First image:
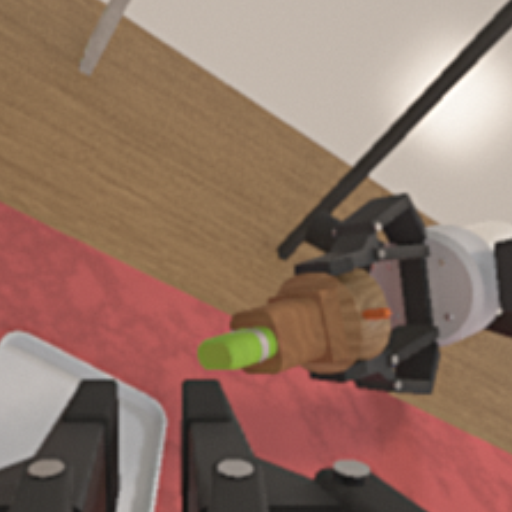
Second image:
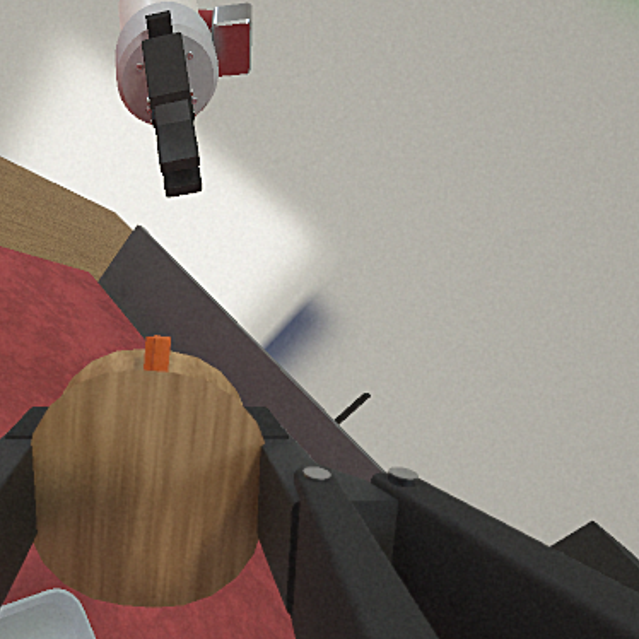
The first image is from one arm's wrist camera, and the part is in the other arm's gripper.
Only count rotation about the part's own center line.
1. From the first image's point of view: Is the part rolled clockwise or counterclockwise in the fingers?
Counterclockwise
